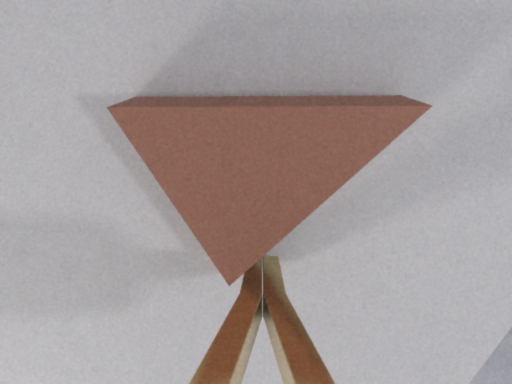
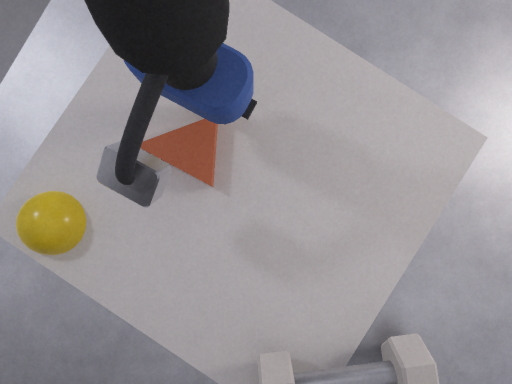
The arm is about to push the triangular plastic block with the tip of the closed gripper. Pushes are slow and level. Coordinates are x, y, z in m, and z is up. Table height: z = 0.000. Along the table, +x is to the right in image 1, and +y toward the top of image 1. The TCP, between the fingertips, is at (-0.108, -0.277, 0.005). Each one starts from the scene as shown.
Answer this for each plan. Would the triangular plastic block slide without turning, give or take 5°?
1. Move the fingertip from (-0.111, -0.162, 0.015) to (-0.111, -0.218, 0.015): Yes.
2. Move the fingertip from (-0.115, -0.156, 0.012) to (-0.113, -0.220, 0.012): Yes.
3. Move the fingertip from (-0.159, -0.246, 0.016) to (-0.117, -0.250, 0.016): No.
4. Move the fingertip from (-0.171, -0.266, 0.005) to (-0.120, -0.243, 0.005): No.
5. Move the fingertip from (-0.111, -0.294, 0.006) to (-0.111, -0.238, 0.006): No.
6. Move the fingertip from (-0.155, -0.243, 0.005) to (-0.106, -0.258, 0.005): No.
